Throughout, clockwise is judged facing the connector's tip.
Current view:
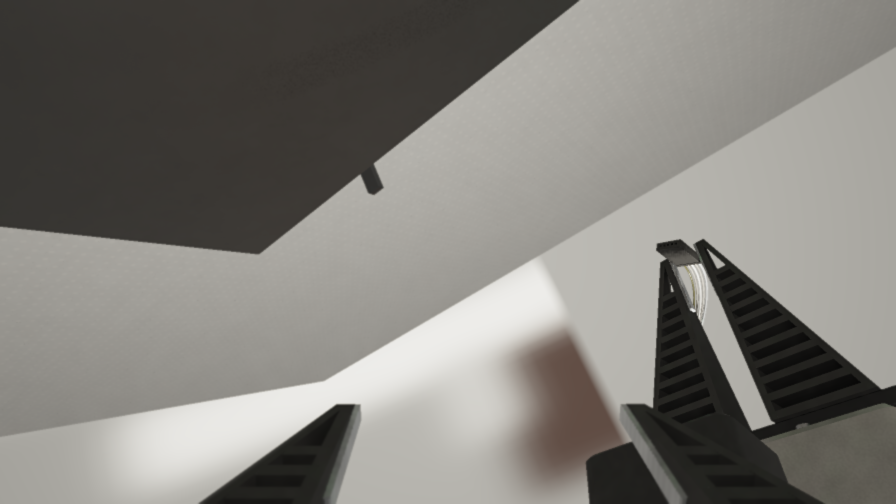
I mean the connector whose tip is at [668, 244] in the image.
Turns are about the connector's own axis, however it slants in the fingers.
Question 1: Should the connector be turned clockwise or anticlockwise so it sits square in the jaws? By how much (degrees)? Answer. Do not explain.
23° anticlockwise
